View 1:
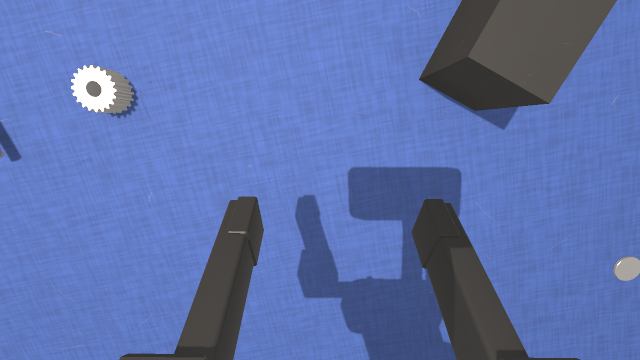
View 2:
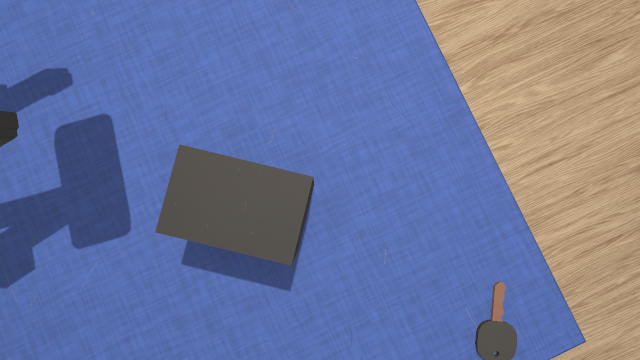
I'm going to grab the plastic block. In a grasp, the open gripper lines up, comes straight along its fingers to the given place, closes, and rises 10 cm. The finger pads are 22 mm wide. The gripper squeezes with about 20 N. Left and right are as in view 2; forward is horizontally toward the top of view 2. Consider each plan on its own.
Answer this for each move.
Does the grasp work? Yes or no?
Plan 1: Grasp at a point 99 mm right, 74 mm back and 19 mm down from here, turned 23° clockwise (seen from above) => Yes
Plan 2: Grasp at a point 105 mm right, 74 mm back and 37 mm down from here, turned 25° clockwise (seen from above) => Yes
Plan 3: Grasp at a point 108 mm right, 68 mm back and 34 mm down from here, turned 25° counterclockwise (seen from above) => No
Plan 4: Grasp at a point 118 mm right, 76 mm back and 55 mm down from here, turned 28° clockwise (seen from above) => Yes
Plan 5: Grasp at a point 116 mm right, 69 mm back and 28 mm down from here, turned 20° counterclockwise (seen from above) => No
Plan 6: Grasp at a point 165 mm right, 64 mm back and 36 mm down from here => No
